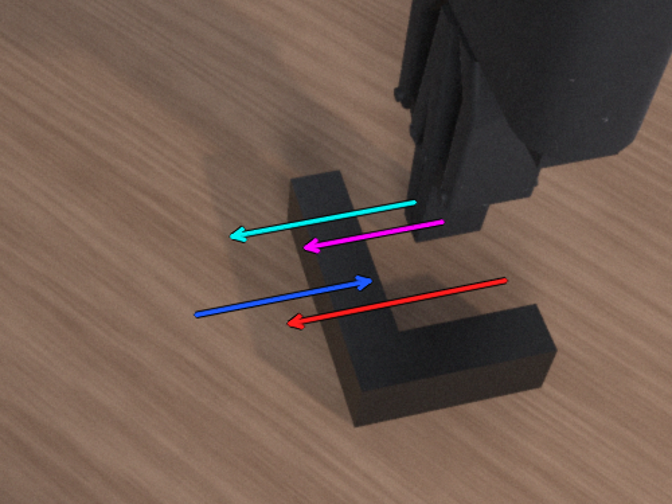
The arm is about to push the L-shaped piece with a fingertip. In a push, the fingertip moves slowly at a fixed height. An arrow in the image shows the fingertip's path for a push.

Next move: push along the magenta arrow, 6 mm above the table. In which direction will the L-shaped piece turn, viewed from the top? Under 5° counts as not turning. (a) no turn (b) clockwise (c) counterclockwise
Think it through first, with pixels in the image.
The push goes from (442, 221) to (306, 247).
In the image, it goes mostly left.
The center of mass is at (390, 316). Projected to the push's height, it's at (388, 324).
The push's line passes above the center of mass.
Pushing left, above the center of mass, turns it counterclockwise.
Answer: c
